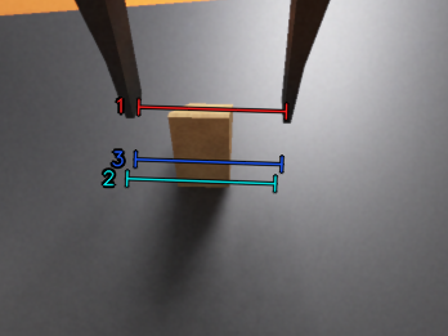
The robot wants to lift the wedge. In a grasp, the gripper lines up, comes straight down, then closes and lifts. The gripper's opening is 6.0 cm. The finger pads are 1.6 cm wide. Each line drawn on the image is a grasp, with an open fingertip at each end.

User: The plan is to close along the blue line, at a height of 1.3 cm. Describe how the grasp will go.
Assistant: It's held firmly, and lifts cleanly.
